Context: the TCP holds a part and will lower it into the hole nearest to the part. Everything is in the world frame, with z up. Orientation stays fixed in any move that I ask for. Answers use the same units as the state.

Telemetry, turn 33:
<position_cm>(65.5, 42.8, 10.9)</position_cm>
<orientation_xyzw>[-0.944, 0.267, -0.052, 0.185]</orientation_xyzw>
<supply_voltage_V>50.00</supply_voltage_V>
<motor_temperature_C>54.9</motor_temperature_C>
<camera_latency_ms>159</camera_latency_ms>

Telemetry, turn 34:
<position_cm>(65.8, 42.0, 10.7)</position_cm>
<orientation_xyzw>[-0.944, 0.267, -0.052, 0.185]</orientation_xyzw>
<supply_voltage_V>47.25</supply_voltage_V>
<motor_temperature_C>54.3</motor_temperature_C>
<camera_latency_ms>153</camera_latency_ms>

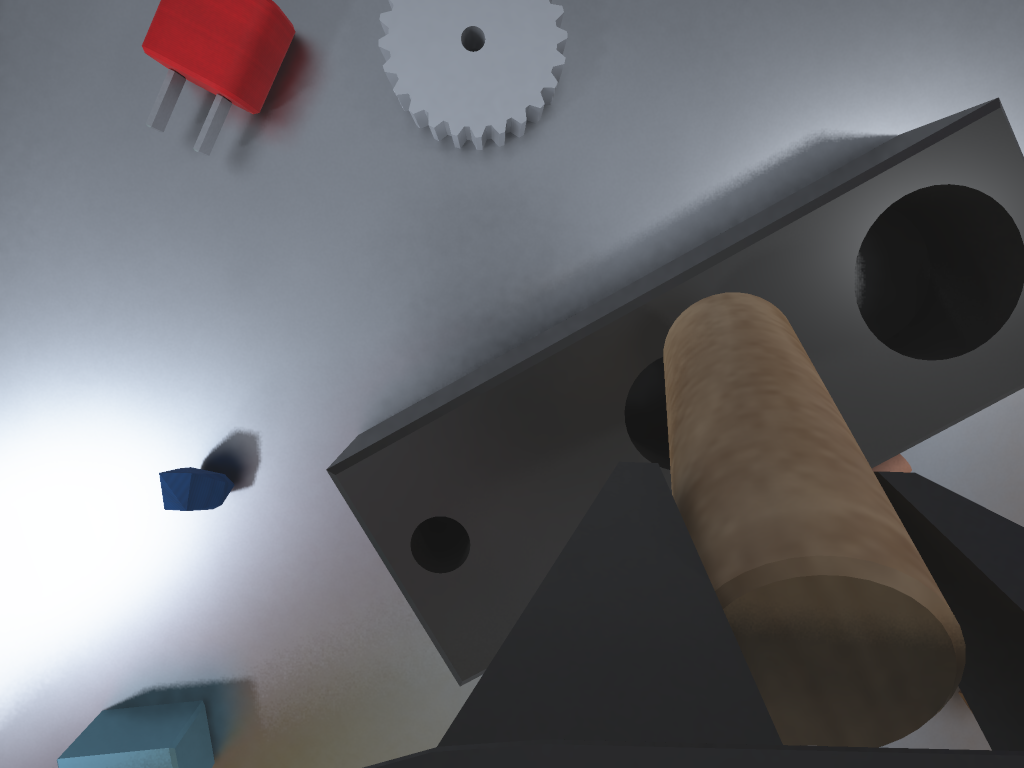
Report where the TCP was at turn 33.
(65.5, 42.8, 10.9)
